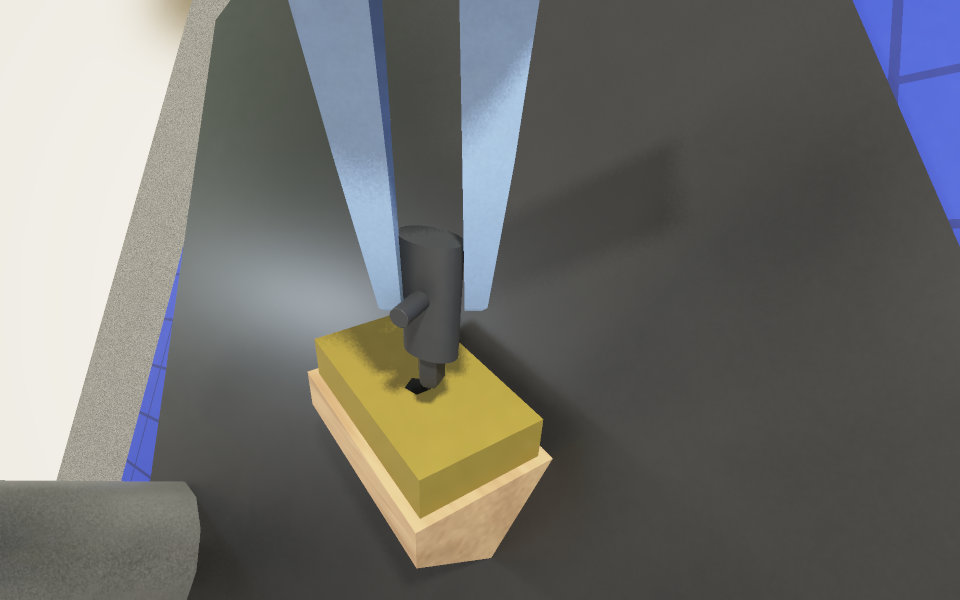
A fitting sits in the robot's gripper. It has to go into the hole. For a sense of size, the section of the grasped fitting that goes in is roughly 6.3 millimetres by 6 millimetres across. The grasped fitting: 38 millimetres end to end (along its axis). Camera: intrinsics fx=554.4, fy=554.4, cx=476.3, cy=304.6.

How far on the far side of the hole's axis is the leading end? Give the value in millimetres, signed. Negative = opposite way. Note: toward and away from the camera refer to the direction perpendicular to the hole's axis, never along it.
-10

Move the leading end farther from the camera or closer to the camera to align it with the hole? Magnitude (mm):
Farther, 10 mm

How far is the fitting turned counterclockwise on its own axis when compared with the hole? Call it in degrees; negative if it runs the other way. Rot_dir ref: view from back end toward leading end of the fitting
28

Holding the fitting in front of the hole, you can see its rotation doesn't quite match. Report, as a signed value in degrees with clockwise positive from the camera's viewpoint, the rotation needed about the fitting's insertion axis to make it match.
+28 degrees

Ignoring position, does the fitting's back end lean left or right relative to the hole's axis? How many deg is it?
0°

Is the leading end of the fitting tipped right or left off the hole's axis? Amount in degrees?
0°
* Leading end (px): (430, 382)
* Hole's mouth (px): (418, 385)
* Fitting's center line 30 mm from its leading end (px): (430, 270)
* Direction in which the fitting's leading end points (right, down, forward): [-0.04, 0.85, 0.53]
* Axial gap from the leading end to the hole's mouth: 9 mm
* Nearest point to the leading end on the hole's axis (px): (417, 356)
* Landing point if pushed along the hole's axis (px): (431, 412)
